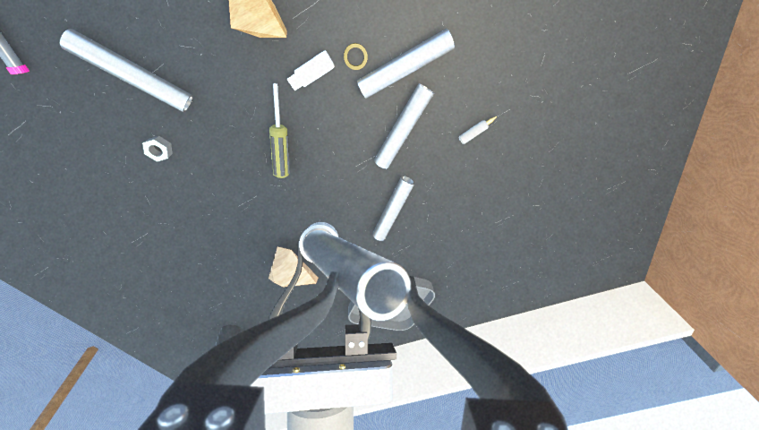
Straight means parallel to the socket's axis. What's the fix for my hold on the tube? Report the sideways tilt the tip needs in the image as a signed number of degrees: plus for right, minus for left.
16°

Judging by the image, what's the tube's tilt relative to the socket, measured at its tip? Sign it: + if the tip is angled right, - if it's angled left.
-16°
